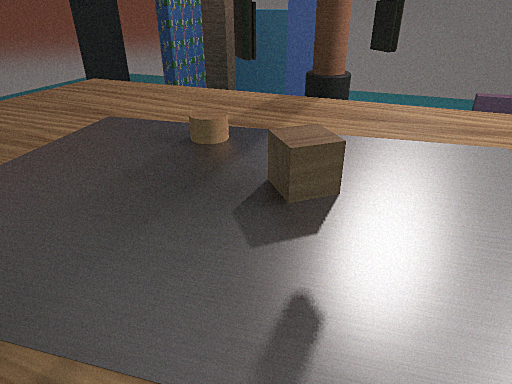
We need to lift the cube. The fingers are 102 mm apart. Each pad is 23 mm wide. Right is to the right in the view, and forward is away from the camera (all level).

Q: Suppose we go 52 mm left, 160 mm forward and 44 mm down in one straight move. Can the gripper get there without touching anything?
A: Yes
